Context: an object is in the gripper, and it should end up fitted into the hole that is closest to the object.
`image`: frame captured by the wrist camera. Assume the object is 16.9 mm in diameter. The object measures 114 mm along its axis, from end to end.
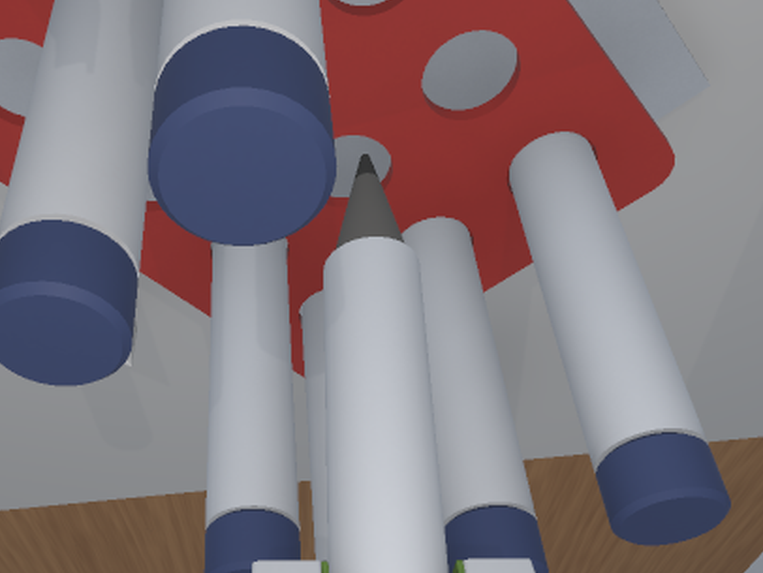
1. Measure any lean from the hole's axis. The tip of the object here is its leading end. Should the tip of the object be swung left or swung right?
It should be swung left.

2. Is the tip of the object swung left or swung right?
It's swung right.

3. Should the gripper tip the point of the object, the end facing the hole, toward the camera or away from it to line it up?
Away from it

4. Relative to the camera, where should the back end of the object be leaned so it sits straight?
Toward the camera

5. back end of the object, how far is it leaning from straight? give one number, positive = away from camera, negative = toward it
+4°

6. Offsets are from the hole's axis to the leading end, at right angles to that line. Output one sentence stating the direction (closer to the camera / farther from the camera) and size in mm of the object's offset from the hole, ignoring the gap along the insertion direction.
The object is 8.8 mm closer to the camera.

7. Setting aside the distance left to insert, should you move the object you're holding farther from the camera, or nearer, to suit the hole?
Farther

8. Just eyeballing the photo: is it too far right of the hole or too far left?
It's too far right.

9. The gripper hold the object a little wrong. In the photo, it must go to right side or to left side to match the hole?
Left side
